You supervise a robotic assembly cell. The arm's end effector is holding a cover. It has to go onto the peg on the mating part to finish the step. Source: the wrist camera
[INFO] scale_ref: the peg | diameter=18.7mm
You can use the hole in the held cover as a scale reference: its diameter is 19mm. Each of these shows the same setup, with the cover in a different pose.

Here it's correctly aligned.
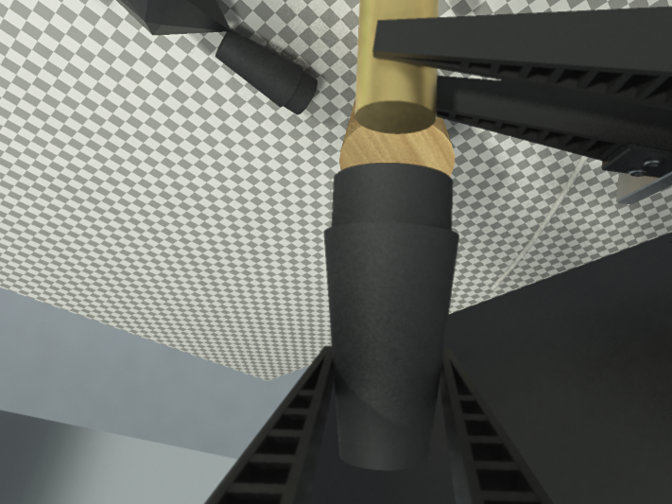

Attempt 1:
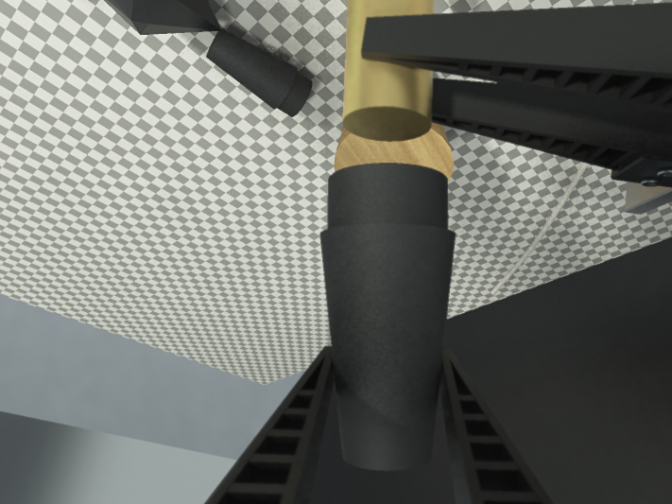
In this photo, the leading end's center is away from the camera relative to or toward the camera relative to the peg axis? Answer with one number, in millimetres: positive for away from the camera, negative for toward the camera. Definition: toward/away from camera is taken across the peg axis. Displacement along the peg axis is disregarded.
8.5
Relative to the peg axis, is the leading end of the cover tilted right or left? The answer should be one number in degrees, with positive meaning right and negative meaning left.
-2
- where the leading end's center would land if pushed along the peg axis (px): [389, 140]

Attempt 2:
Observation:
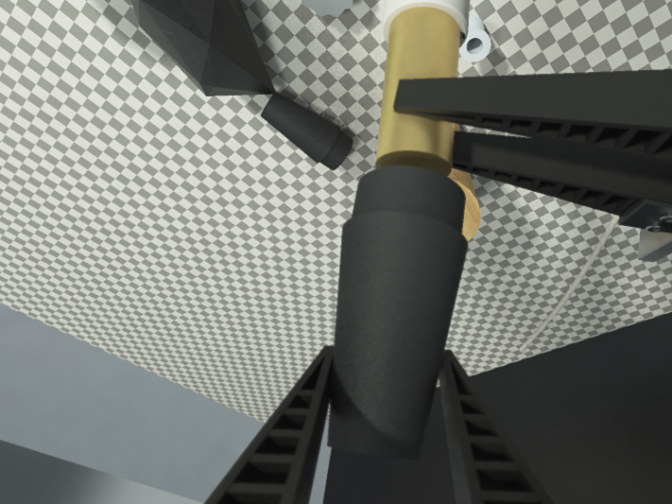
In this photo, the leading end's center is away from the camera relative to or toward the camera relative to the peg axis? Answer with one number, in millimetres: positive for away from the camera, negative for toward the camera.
3.1
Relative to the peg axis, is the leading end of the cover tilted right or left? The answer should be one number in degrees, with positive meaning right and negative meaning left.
3
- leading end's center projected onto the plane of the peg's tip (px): [413, 173]

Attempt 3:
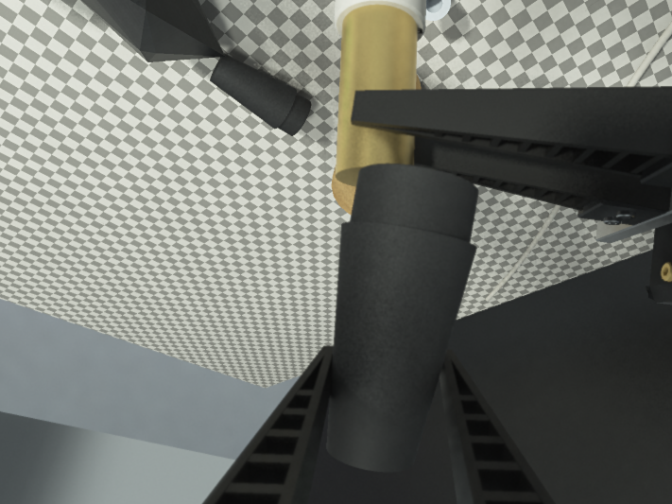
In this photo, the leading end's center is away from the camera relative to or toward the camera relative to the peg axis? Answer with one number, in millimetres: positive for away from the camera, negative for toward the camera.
-7.5
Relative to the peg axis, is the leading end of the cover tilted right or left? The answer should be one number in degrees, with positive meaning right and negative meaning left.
8
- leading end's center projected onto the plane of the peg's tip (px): [418, 170]

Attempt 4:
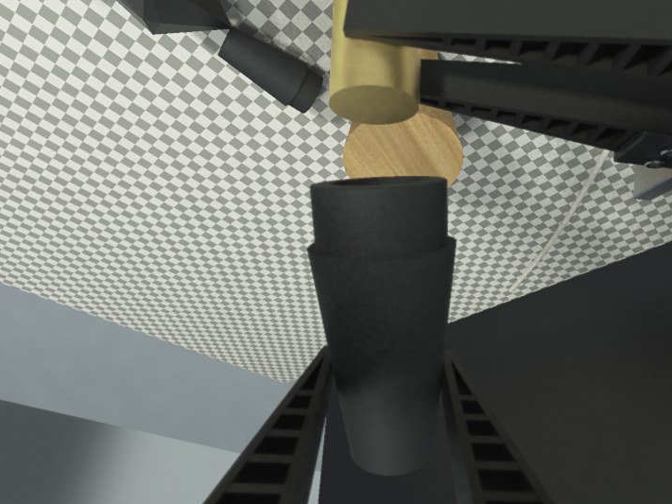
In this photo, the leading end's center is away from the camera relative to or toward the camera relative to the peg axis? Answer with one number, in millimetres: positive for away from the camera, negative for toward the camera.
-2.7
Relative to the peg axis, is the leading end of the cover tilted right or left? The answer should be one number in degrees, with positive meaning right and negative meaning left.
-5
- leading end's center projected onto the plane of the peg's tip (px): [381, 101]

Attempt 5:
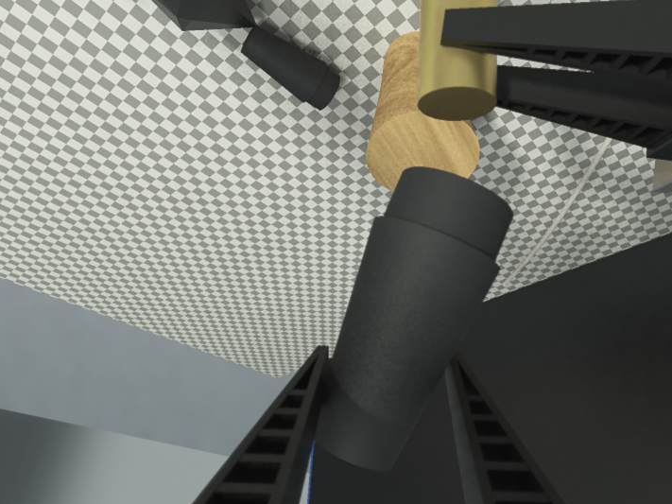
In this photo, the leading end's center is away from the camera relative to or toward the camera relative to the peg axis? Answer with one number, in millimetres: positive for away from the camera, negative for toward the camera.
-3.1
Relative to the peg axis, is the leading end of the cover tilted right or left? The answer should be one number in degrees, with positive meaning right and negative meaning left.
21
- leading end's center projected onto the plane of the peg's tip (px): [458, 99]

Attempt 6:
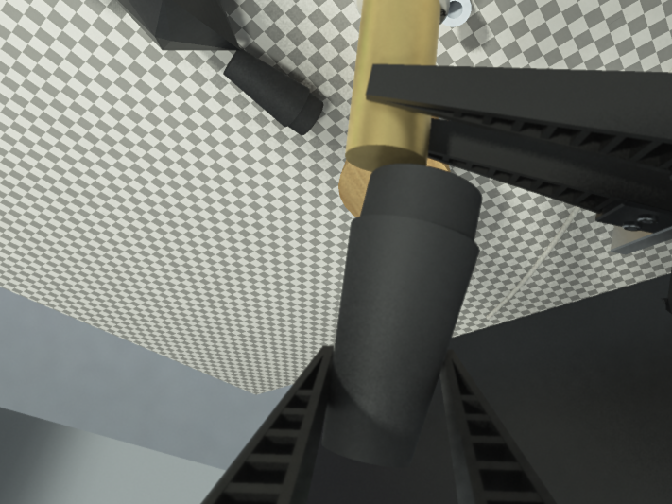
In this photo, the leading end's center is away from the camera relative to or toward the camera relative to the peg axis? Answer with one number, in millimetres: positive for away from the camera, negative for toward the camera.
5.2
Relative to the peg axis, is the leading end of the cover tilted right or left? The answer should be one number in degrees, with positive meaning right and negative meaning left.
7
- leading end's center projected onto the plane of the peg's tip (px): [427, 172]

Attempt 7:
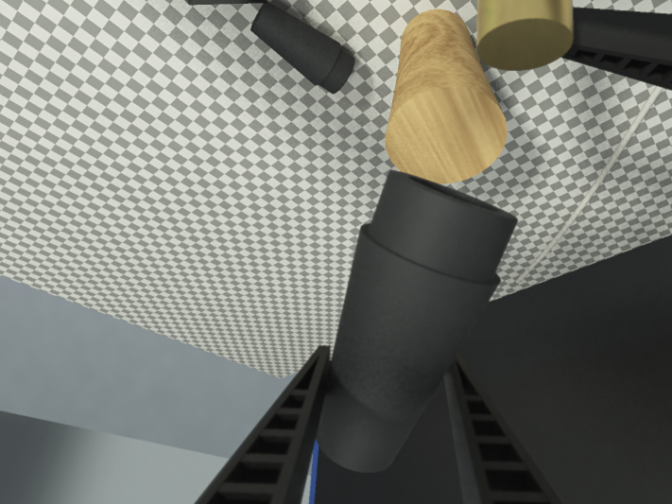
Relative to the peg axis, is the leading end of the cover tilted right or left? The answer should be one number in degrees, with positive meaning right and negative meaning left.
22
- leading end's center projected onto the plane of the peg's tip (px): [456, 47]
